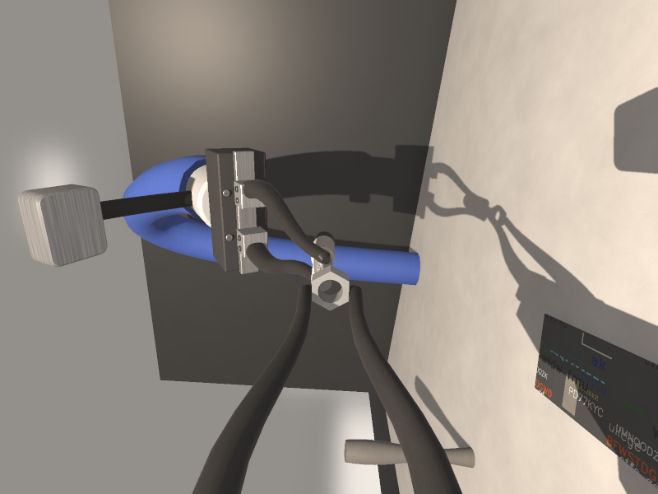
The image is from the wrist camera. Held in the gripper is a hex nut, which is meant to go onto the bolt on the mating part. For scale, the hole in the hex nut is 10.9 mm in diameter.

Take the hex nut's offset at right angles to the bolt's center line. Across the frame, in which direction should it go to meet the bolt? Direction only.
left
